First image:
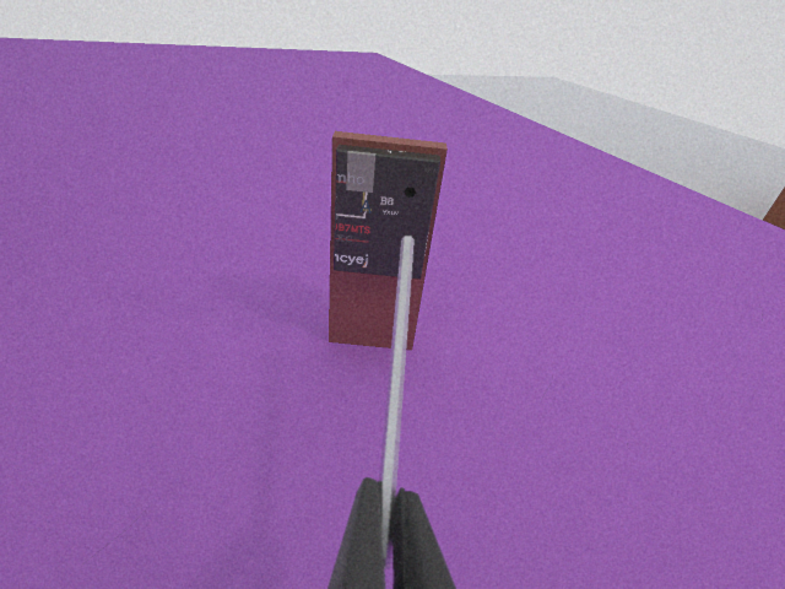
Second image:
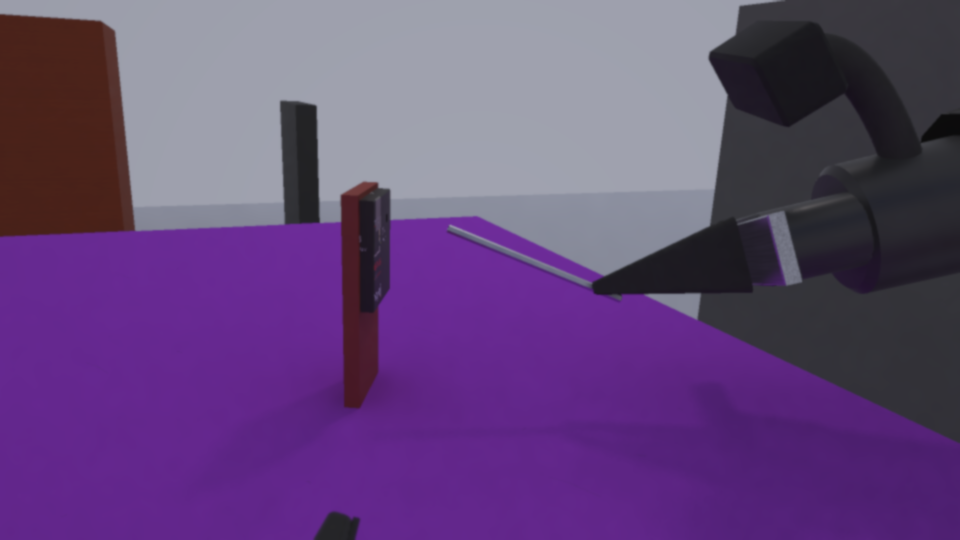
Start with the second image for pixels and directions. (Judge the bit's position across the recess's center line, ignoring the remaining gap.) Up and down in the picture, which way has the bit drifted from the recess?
Down
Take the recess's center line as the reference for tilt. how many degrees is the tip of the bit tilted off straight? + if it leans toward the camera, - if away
+3°
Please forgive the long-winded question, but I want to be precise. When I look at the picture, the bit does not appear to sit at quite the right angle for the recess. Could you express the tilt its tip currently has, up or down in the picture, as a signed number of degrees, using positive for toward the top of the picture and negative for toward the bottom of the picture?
+19°
